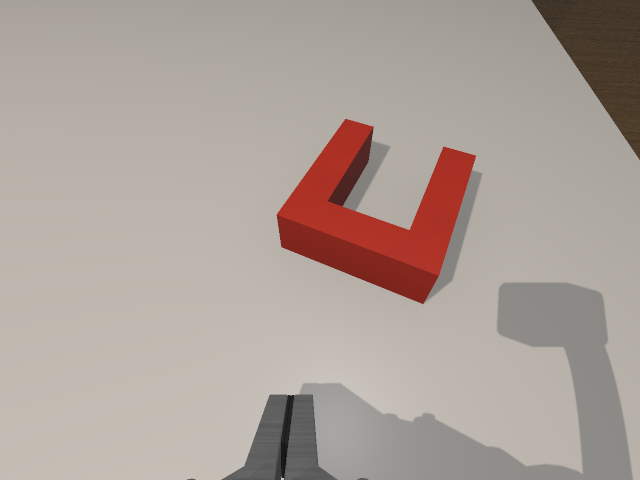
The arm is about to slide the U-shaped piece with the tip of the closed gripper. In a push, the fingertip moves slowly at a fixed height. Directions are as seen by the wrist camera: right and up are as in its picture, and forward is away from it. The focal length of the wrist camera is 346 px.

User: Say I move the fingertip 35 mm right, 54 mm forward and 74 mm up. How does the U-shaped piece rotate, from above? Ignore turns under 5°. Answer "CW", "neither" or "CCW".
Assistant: neither

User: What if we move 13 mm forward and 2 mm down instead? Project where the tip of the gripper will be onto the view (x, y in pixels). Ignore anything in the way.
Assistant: (293, 400)

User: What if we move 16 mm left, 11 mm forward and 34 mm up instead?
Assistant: (255, 313)
